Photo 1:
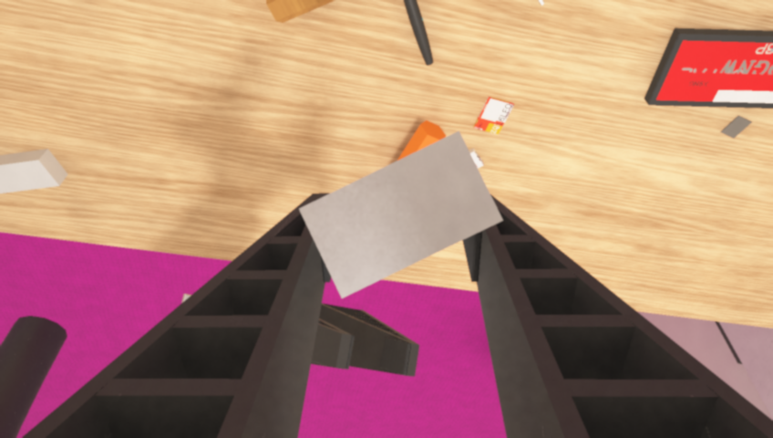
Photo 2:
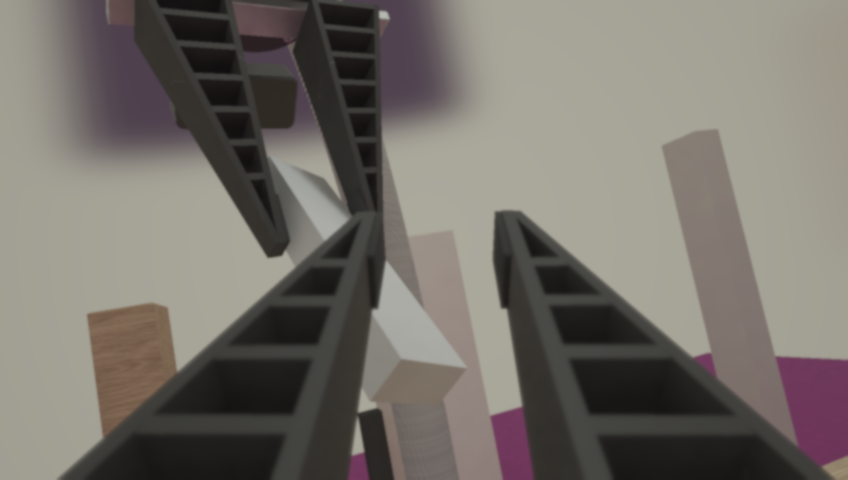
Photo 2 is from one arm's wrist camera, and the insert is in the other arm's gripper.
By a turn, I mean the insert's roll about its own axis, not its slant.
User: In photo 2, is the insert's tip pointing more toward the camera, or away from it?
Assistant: Toward
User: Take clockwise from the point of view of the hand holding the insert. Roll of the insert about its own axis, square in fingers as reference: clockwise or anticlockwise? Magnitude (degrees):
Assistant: Anticlockwise, 25 degrees
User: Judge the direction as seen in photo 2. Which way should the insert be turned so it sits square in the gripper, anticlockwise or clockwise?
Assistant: Anticlockwise
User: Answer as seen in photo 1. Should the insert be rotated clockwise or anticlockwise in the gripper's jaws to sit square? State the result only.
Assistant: Clockwise
